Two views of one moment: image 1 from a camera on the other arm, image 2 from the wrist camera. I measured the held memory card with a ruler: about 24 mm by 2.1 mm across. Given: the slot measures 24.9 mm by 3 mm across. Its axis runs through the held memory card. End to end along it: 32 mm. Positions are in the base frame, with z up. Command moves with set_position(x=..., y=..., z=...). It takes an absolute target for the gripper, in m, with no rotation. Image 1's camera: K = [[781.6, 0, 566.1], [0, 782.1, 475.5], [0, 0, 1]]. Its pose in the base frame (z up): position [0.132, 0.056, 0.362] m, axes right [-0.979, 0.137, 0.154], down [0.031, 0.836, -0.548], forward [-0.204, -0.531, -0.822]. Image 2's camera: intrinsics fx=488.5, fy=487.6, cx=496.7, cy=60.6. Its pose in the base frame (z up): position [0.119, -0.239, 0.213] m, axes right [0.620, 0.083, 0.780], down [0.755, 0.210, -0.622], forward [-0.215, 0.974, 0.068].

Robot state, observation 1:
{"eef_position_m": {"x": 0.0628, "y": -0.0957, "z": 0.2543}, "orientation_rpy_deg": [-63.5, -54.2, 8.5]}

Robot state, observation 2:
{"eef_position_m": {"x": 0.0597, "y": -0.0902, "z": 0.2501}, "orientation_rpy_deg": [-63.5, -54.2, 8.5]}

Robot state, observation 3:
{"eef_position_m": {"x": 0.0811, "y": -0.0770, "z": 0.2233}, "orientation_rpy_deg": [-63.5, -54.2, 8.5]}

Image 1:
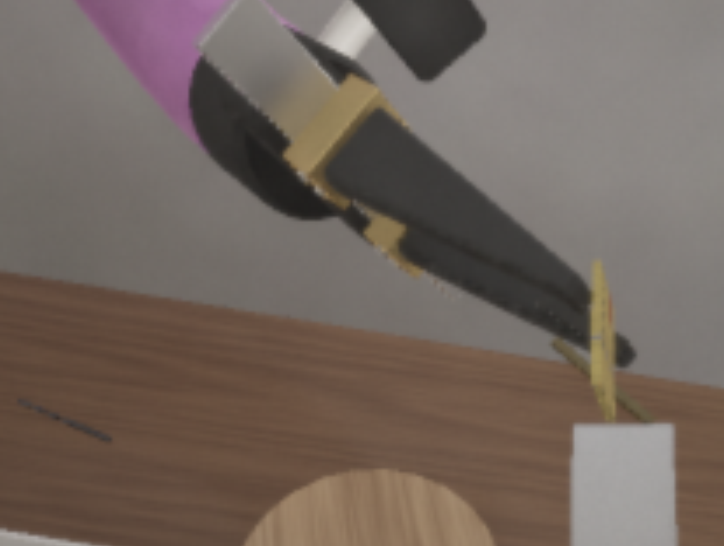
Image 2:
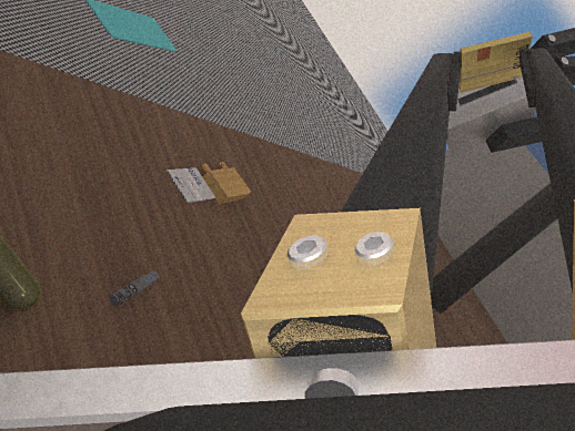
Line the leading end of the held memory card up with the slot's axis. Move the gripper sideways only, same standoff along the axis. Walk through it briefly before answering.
Now at {"x": 0.0811, "y": -0.0770, "z": 0.2233}
Move by {"x": -0.0030, "y": 0.0006, "z": 0.0008}
x: 0.0811 - 0.0030 = 0.0781
y: -0.0770 + 0.0006 = -0.0764
z: 0.2233 + 0.0008 = 0.2241
So: set_position(x=0.0781, y=-0.0764, z=0.2241)
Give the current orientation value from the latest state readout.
[-63.5, -54.2, 8.5]
